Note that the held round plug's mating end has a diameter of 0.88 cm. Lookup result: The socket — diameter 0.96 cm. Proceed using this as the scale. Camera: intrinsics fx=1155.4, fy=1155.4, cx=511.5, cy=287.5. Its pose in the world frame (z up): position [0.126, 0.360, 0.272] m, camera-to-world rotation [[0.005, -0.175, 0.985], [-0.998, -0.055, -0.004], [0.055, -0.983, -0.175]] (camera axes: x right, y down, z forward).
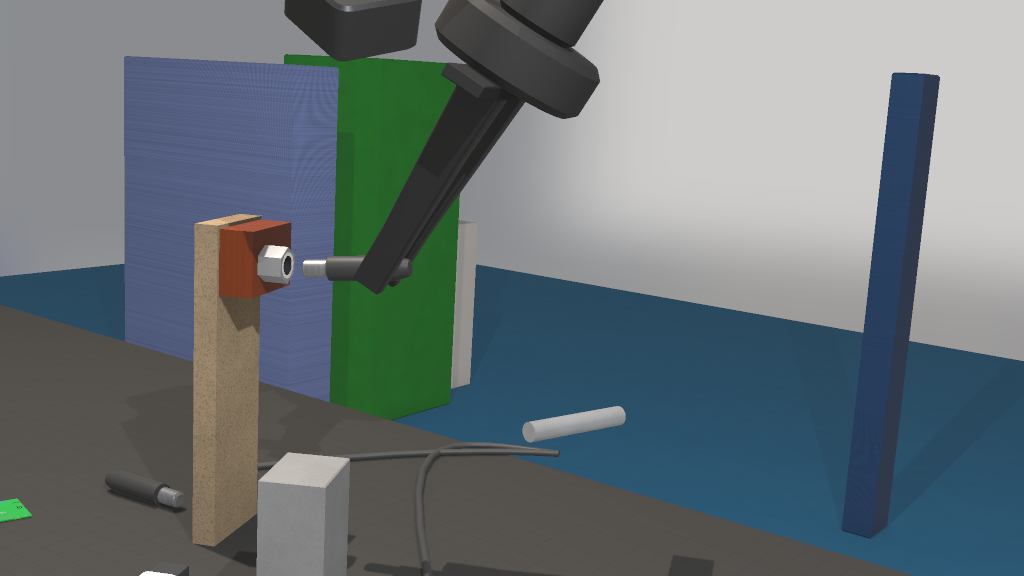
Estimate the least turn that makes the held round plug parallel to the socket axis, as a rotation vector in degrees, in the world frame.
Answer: [5, -1, -1]

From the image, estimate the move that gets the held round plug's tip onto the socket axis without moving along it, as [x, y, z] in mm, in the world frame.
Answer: [0.0, 0.0, 0.8]

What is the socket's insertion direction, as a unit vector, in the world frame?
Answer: [0.23, 0.97, 0.00]

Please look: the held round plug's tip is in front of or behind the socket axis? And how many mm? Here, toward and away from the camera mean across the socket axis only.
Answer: 0.2 mm behind

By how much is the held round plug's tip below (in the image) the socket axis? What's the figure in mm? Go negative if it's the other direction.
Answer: 0.7

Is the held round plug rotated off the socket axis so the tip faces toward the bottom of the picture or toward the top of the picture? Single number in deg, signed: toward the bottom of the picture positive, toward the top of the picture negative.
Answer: 5

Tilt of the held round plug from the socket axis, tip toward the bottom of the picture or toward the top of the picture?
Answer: Down

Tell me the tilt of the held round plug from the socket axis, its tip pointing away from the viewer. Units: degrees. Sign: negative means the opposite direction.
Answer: 0
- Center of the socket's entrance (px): (287, 265)
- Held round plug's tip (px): (303, 268)
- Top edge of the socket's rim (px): (288, 255)
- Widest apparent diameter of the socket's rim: 19 px
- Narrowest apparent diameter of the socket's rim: 8 px
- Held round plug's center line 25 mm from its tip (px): (351, 268)
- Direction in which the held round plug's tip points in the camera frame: [-0.98, 0.00, 0.21]
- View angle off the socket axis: 66°
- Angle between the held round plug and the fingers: 55°
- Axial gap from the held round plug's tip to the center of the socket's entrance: 8.5 mm
